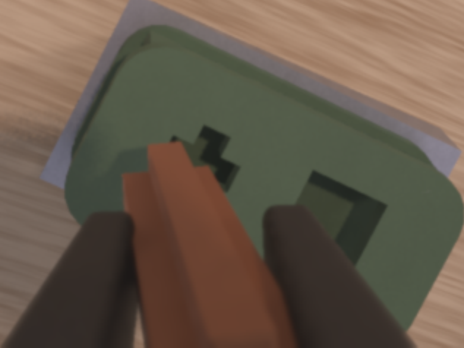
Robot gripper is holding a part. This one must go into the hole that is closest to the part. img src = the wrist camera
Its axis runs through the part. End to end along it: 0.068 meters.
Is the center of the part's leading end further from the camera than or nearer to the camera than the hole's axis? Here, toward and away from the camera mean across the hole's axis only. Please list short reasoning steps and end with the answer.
Leading end at (166, 186), hole at (200, 164)
Gap along the axis ≈ 19.1 mm
Pushed straight in, it lands at (162, 141)
Its miss has a component of 28.5 px nearer to the camera
Scale that way ≈ 5.03 px/mm
Offset = 28.5 / 5.03 = 5.7 mm
Final answer: Nearer
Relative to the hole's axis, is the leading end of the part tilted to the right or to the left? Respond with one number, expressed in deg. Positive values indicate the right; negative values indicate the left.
-5
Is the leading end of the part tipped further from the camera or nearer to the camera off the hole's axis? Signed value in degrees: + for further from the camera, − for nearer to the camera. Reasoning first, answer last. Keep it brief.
If it were straight, the part would be seen about 25° from end-on
It's seen about 17° from end-on
Its tail end leans 25 - 17 = 8° nearer to the camera, so its leading end points further from the camera
Final answer: +8
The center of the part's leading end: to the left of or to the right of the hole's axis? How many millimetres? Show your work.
Leading end at (166, 186), hole at (200, 164)
Gap along the axis ≈ 19.1 mm
Pushed straight in, it lands at (162, 141)
Its miss has a component of 34.3 px to the left
Scale that way ≈ 5.23 px/mm
Offset = 34.3 / 5.23 = 6.6 mm
Final answer: 6.6 mm left
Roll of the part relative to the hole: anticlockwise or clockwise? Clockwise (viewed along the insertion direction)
Anticlockwise
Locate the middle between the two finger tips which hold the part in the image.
(199, 258)
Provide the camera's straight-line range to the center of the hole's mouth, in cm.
15.8 cm
